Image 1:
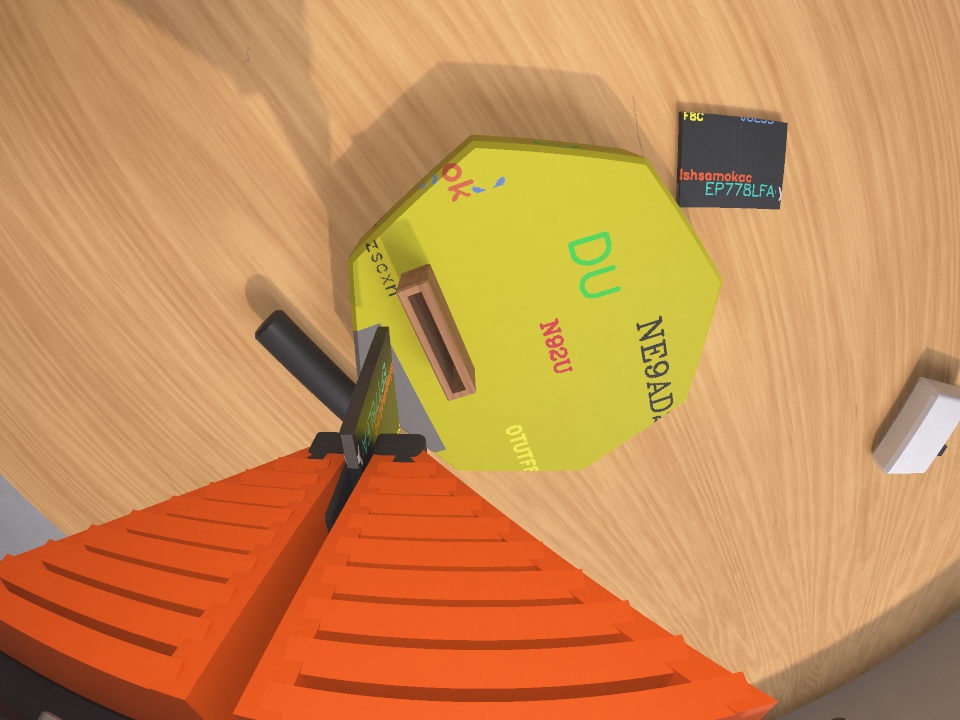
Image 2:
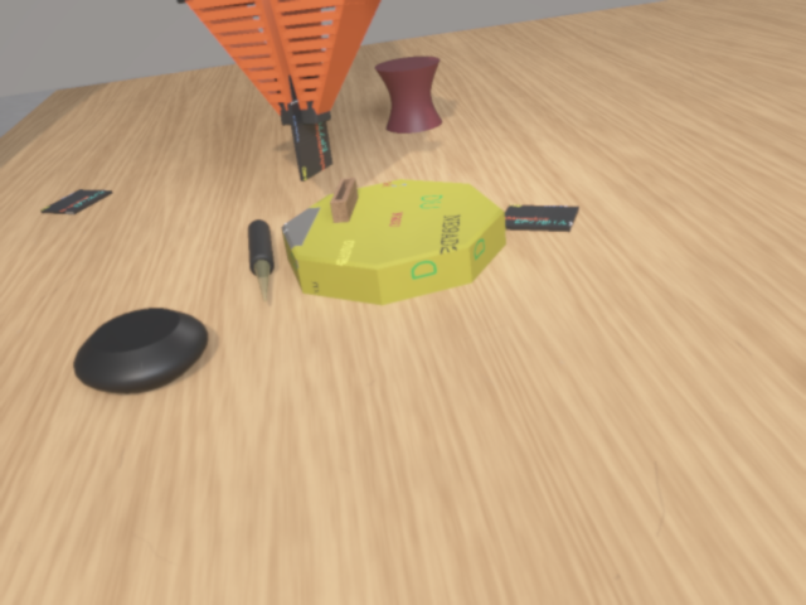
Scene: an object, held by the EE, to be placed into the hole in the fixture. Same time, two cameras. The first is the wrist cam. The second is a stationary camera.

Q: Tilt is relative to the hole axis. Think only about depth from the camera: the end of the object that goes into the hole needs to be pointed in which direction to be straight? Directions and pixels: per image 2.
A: Away from the camera

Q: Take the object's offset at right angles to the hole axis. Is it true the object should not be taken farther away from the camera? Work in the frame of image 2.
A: Yes

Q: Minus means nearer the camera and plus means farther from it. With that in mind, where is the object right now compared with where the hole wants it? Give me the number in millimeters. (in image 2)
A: +2 mm

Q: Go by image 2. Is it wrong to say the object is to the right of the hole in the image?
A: Yes

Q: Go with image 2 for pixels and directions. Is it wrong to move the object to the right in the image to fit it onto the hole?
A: No
